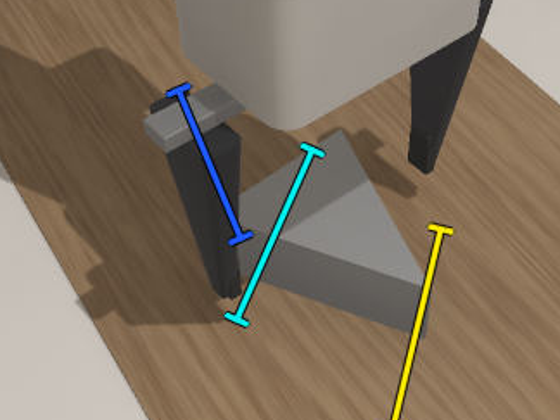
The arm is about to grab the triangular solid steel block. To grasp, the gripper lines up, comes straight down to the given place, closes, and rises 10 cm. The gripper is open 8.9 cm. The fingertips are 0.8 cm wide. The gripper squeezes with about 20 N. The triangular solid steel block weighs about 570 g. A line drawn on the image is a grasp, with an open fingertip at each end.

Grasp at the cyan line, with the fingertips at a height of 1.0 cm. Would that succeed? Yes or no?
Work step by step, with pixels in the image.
Open fingertips: (236, 319) and (312, 150)
Way in: clear.
The fingers overlap it by 1.8 cm from their tips.
They meet a corner or a slope.
That's too steep for friction to hold.
Answer: No
